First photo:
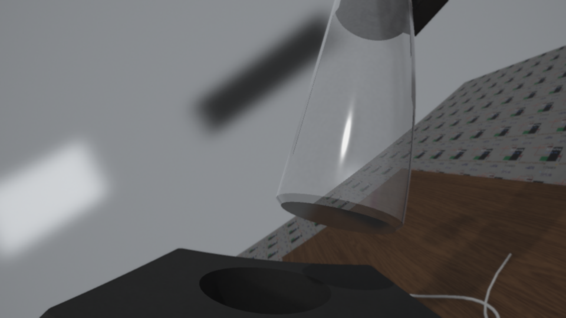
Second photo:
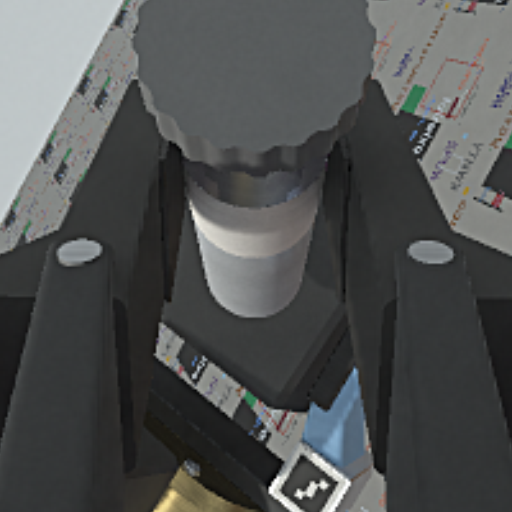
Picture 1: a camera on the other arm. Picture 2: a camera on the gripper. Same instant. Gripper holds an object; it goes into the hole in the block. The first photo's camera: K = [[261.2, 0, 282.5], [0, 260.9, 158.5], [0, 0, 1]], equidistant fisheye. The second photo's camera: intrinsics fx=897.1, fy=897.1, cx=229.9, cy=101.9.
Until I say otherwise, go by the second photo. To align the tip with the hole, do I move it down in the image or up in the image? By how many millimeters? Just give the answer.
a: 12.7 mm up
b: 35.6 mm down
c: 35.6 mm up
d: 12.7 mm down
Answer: a
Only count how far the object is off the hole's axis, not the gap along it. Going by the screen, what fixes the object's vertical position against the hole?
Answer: Bring it higher
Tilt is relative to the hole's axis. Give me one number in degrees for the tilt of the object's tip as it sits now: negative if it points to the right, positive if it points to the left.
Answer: +16.2°
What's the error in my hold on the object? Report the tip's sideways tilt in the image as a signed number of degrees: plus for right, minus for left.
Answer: -16.2°
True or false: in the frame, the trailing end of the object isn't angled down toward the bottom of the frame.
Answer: True
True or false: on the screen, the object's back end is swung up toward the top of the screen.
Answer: True
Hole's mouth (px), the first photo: (265, 285)
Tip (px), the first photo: (337, 220)
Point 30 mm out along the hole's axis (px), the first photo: (277, 145)
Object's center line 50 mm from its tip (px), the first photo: (370, 34)
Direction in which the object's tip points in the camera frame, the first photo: [-0.28, 0.90, -0.33]
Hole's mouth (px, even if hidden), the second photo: (249, 234)
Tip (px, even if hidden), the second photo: (254, 270)
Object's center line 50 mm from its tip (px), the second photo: (254, 212)
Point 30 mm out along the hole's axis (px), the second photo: (214, 208)
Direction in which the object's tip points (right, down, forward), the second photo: [0.02, 0.40, 0.92]
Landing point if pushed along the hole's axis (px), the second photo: (271, 280)
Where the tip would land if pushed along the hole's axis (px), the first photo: (328, 301)
